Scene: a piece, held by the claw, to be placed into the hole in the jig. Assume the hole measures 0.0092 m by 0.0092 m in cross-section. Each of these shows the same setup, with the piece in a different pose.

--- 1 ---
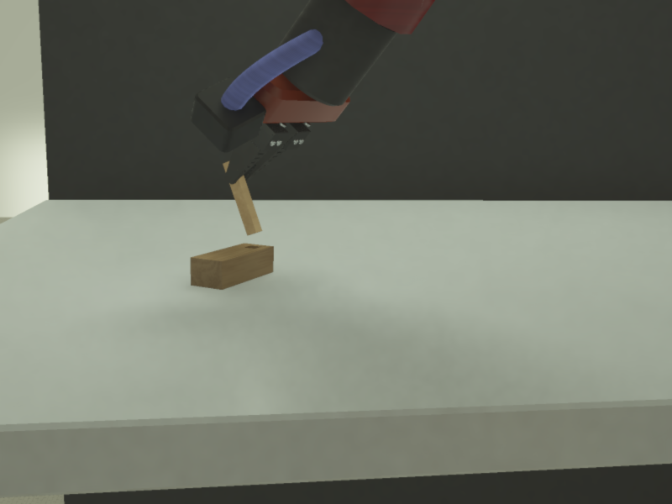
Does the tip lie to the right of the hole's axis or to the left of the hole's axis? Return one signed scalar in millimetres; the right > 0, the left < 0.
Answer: +1.6

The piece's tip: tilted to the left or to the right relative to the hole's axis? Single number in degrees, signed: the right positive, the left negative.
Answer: +19

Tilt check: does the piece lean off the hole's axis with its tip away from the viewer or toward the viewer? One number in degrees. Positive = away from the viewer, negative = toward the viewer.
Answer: -11

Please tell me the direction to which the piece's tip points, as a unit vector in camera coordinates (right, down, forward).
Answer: [0.32, 0.95, 0.04]

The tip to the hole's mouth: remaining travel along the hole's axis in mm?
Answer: 10.2 mm

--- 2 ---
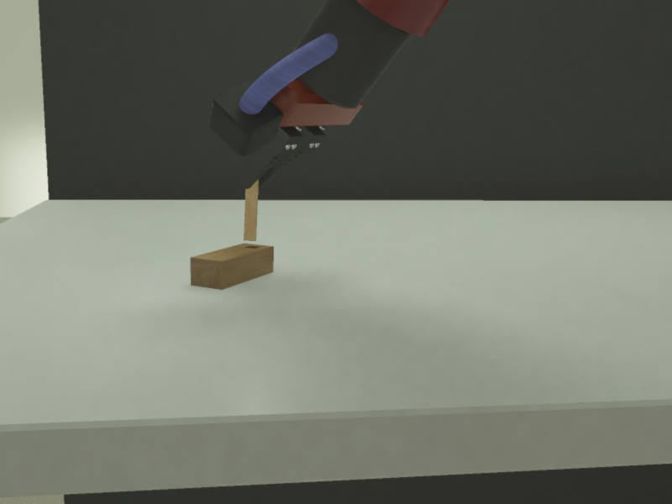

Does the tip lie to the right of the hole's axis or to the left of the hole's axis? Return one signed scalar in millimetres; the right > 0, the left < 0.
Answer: -2.0

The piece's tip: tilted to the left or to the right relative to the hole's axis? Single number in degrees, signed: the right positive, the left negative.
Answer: -2

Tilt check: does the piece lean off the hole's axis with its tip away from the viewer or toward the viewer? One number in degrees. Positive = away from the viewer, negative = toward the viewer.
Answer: -11

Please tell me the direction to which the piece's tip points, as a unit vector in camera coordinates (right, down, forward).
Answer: [-0.04, 1.00, -0.01]

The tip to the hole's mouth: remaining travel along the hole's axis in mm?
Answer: 4.5 mm

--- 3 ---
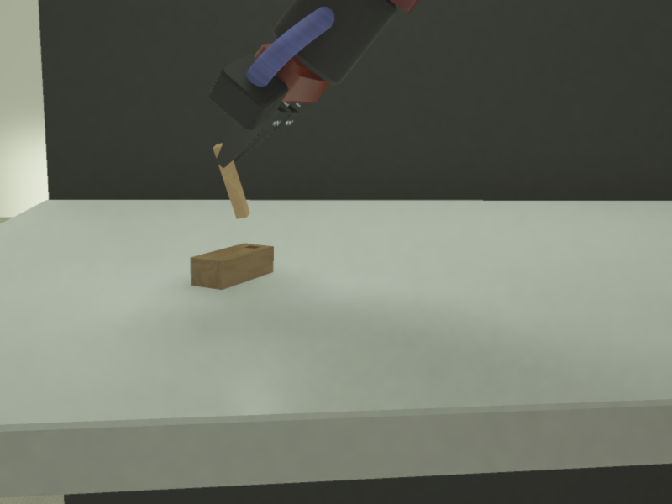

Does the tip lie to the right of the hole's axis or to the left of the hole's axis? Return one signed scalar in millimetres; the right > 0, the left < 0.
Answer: -6.7

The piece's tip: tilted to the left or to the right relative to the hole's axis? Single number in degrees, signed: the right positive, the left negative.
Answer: +17

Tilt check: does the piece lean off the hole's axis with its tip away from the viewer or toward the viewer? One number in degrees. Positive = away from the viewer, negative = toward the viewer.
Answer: +12

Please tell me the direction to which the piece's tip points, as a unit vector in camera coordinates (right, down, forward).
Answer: [0.25, 0.88, 0.40]

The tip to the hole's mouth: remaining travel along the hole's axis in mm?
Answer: 22.4 mm

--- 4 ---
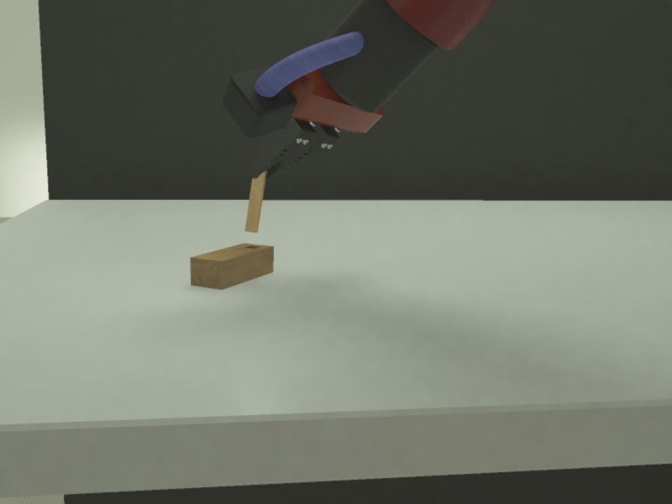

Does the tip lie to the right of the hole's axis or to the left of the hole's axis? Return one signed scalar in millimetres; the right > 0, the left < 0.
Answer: -1.0

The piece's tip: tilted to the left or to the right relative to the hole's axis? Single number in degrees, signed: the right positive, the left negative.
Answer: -8

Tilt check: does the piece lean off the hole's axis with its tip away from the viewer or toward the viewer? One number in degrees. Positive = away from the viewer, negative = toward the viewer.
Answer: -3

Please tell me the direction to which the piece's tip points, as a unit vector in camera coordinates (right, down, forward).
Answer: [-0.16, 0.98, 0.12]

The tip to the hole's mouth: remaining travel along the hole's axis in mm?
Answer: 10.9 mm

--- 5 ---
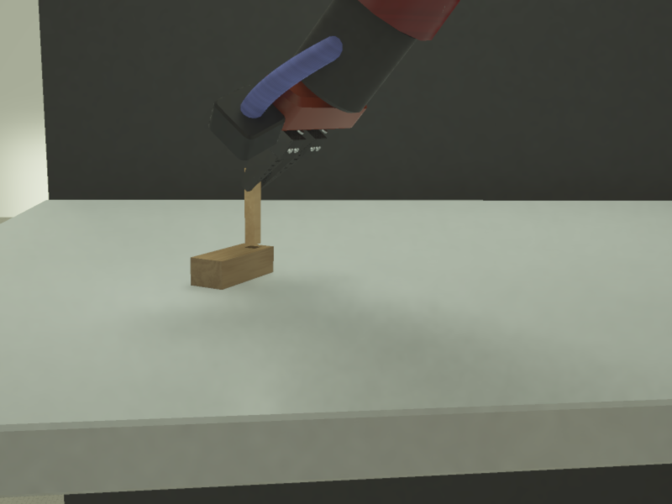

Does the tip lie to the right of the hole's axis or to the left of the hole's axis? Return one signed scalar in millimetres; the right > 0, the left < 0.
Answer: 0.0

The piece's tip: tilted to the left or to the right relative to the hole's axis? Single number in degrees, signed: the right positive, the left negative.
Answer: 0

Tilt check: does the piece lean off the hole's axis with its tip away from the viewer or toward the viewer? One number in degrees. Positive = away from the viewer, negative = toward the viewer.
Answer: 0

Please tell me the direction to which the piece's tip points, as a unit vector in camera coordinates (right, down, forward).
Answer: [-0.02, 0.98, 0.19]

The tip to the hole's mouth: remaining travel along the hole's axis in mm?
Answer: 2.6 mm

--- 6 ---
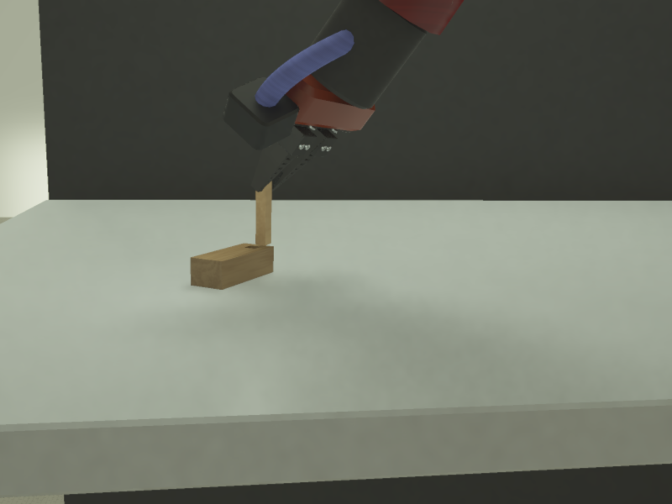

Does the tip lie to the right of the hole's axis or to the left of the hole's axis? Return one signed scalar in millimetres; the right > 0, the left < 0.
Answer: +7.8

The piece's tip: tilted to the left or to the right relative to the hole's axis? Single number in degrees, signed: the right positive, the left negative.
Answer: 0

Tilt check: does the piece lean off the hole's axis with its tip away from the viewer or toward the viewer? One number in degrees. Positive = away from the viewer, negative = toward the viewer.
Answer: +6

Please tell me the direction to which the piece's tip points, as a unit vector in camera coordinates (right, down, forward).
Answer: [-0.04, 0.96, 0.28]

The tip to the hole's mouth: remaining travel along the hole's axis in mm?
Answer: 1.7 mm

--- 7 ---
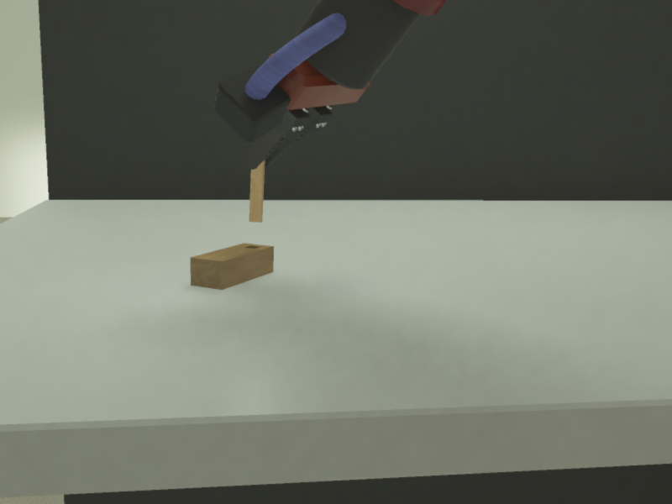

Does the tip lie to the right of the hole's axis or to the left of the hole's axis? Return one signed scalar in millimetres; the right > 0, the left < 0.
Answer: +2.2

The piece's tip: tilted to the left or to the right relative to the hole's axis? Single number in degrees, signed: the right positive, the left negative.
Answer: -2

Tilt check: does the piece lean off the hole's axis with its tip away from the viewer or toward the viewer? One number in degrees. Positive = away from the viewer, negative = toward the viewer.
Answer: -5

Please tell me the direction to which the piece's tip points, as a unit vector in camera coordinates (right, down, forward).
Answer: [-0.05, 0.99, 0.09]

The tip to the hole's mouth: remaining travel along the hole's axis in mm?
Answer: 18.9 mm

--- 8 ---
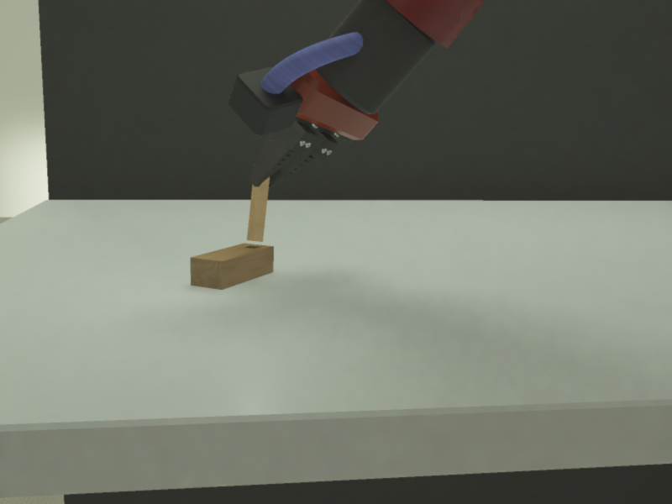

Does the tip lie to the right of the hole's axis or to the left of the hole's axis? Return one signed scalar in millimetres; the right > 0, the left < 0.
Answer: +1.5

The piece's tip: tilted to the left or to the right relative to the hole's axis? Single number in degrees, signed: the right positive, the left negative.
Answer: -6

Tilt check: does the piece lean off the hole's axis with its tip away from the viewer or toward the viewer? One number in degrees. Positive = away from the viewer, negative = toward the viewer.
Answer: -10

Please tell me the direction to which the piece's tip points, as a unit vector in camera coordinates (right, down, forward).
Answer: [-0.11, 0.99, 0.01]

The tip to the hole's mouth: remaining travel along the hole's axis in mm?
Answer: 4.5 mm
